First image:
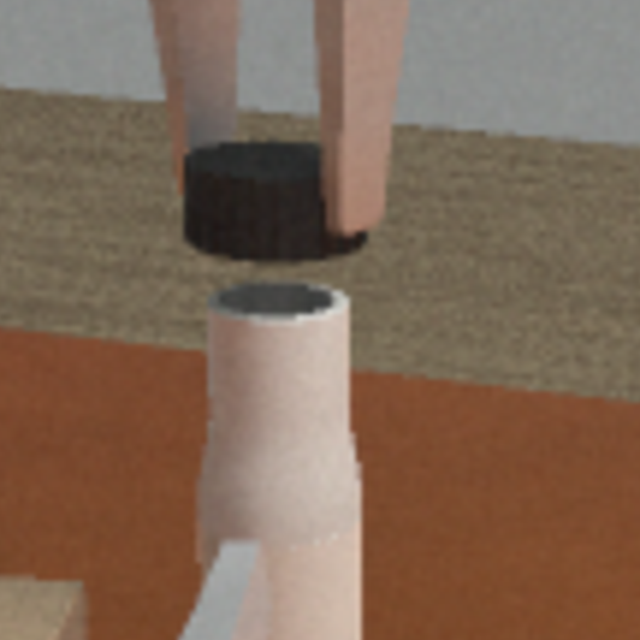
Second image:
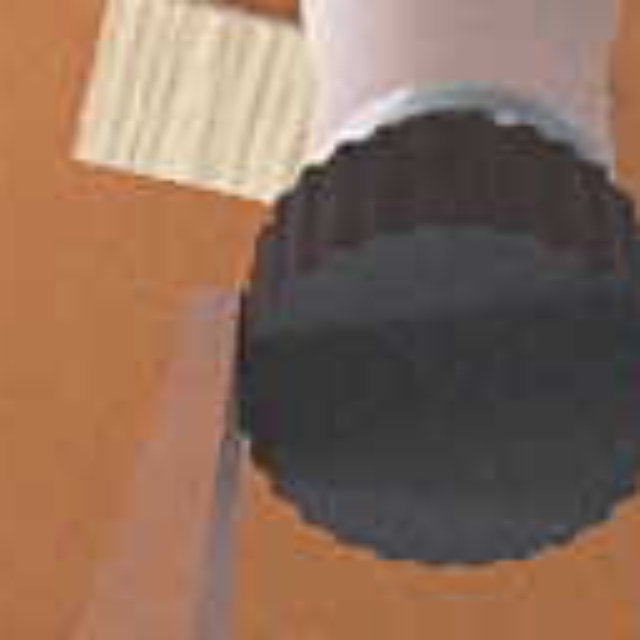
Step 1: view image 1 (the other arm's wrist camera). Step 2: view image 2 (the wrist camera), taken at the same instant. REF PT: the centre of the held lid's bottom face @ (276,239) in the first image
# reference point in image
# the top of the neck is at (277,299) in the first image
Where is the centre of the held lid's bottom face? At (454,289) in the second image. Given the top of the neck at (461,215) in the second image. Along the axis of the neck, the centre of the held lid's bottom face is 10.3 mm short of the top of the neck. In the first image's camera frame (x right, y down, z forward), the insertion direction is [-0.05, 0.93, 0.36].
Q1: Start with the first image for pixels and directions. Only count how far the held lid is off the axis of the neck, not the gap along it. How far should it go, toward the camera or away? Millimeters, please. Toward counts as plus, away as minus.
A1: -0.8 mm

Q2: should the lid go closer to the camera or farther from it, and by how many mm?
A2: farther from the camera, 0.8 mm
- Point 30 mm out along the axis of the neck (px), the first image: (275,117)
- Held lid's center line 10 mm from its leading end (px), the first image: (276,178)
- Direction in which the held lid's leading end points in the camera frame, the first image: [-0.05, 0.93, 0.36]
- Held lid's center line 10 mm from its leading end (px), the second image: (454,375)
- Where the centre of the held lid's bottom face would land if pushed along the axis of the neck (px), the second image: (454,207)
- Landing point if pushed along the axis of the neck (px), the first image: (277,300)
